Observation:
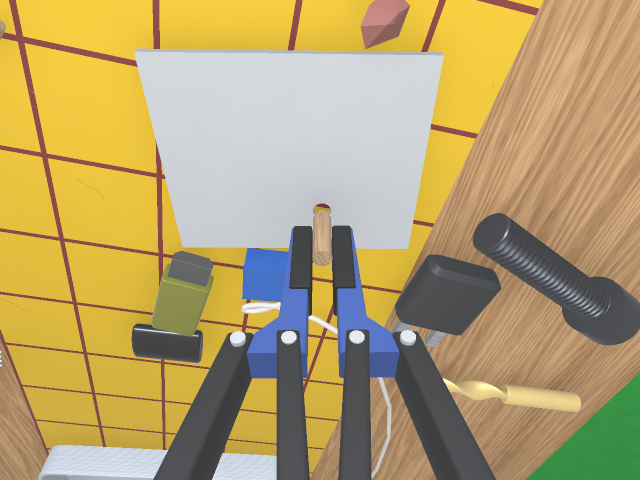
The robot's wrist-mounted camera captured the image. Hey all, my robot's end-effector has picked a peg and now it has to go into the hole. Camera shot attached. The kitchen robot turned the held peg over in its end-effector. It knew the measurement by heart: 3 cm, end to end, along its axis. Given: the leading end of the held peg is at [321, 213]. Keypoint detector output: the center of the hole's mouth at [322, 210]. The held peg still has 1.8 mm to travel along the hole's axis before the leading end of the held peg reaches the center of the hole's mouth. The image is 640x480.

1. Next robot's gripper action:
It's lined up and straight, so push it straight in.
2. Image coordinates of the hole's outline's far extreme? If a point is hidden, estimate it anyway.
[322, 218]
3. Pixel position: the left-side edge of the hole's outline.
[312, 210]
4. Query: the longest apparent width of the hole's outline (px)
18 px
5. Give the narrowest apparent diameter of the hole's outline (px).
15 px
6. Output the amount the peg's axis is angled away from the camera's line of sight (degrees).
36 degrees
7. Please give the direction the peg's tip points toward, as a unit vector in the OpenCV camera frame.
[0.00, -0.64, 0.77]
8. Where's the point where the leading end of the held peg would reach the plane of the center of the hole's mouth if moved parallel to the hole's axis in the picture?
[321, 210]
